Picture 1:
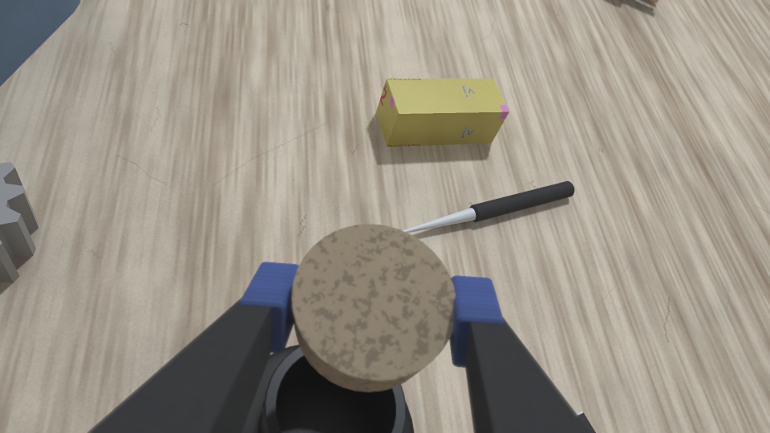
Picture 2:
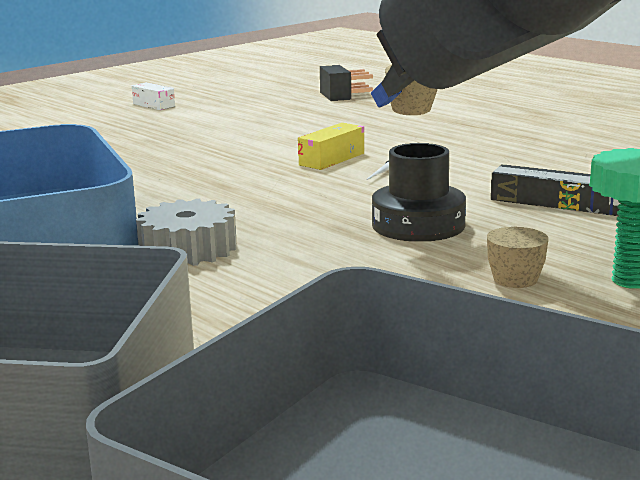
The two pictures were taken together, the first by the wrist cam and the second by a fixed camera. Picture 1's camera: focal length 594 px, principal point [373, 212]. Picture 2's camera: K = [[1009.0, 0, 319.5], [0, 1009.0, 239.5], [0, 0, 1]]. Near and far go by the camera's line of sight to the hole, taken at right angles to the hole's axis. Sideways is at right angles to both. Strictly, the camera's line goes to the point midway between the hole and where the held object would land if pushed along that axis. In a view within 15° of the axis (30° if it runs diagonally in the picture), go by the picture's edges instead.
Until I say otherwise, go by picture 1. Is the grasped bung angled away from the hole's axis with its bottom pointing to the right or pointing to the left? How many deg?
1° right
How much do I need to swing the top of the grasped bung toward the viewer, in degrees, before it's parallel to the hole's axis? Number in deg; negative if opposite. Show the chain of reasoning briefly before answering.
If it were straight, the grasped bung would be seen about 26° from end-on
It's seen about 20° from end-on
Its top leans 26 - 20 = 6° toward the viewer, so its bottom points away from the viewer
Answer: -6
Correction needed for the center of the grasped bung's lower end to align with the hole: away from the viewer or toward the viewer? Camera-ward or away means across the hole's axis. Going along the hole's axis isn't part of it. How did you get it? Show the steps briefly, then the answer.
Picture 1: bottom at [358, 337], hole at [337, 404]
Picture 2: bottom at [411, 108], hole at [419, 150]
Let g be the gap along the axis, d the offset away from picture 1's camera, and s the offset to the right in picture 1
s ≈ -2.7 mm
In picture 1 it looks 14.3 mm out along the axis: 0.34 g + 0.94 d + 0.02 s = 14.3
In picture 2 it looks 23.9 mm out along the axis: 0.96 g + 0.26 d + 0.08 s = 23.9
Solving: g = 23.3 mm, d = 6.9 mm
Answer: toward
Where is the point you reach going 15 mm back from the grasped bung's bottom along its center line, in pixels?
[369, 312]
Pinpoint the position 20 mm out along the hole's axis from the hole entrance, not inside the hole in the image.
[353, 375]
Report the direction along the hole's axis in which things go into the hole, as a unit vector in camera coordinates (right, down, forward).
[-0.22, 0.57, 0.79]
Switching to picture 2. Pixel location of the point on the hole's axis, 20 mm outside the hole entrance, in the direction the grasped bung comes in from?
[419, 116]
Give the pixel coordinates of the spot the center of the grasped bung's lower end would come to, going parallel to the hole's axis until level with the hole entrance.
[411, 147]
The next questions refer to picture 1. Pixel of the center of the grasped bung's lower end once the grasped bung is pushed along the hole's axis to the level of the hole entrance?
[340, 374]
